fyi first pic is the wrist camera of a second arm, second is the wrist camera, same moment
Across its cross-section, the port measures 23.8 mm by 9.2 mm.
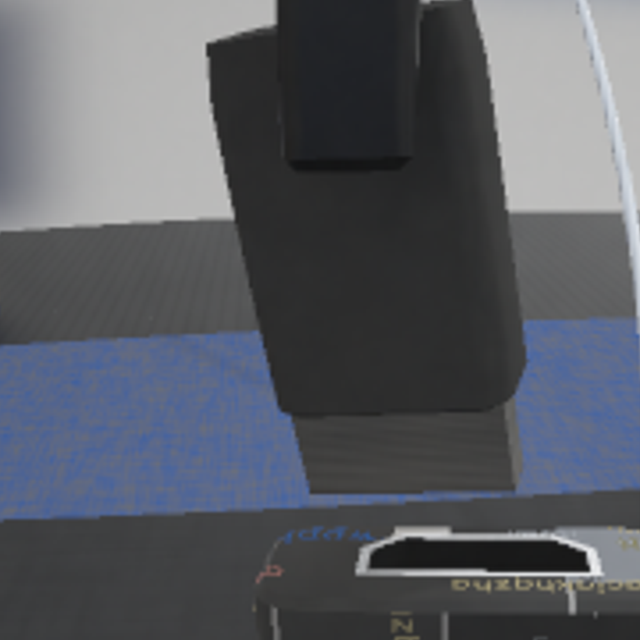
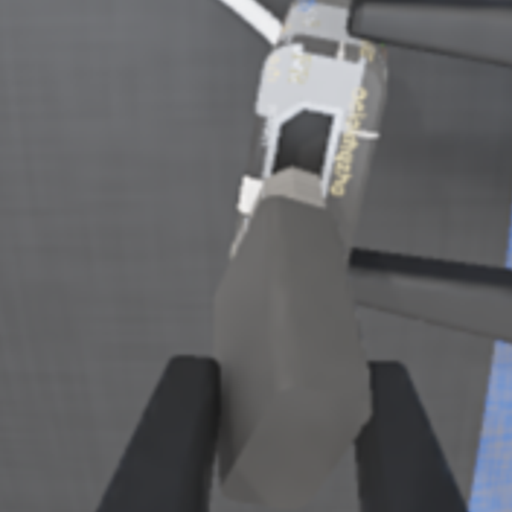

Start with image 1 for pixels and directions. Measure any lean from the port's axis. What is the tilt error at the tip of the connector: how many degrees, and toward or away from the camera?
11° away from the camera
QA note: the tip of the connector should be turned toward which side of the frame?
Left
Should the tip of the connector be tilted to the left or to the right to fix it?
The tip should be tilted to the left.
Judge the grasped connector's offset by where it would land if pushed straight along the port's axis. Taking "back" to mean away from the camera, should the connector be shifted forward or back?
forward
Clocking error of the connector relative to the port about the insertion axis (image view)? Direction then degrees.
CW 13 deg
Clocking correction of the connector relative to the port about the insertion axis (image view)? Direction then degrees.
CCW 13 deg
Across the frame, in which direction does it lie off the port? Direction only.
left
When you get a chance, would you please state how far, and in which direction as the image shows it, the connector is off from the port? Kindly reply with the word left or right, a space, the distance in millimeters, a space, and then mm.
left 6.5 mm
